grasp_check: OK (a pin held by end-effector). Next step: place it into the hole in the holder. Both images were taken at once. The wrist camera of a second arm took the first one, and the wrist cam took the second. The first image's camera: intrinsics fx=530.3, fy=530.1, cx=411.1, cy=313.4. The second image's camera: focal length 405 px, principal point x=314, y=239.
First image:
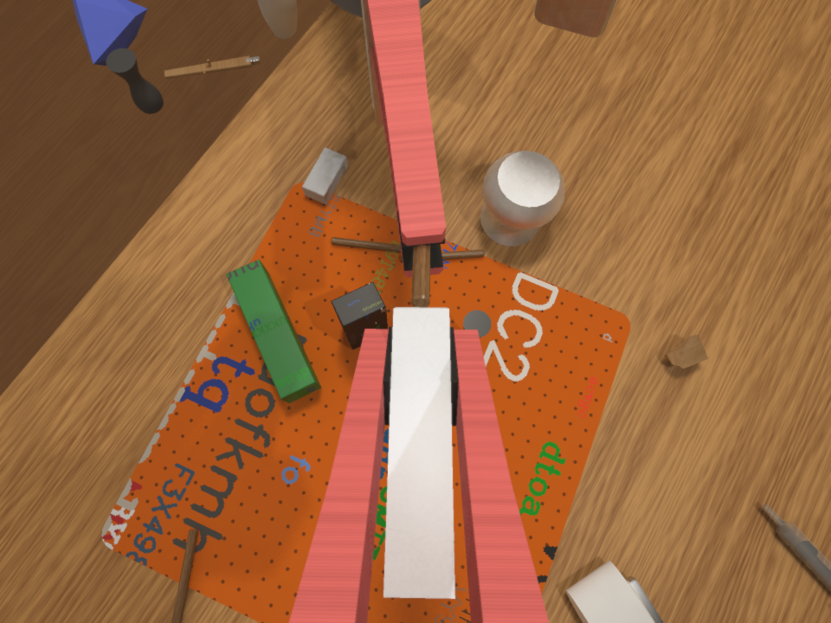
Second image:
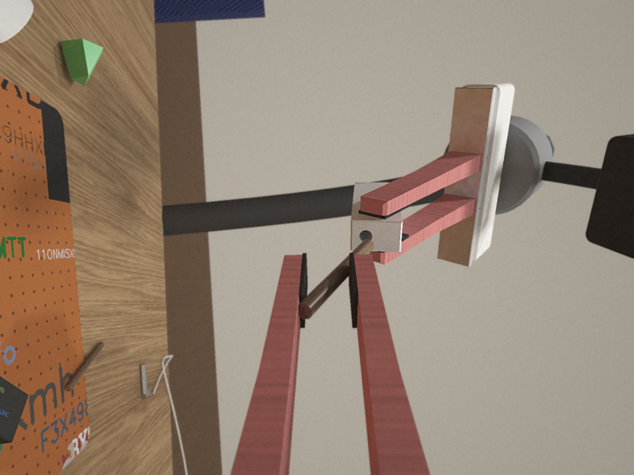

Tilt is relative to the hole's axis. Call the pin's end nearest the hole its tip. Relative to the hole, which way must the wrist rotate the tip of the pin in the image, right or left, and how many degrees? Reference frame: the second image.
Left, 20 degrees
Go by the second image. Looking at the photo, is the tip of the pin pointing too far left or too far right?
It's pointing too far right.
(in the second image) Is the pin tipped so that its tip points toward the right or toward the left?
Its tip points toward the right.
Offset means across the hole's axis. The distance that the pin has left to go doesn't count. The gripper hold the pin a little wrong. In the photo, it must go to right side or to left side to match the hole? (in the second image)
Left side
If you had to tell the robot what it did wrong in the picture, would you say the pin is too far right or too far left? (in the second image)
I'd say it's too far right.
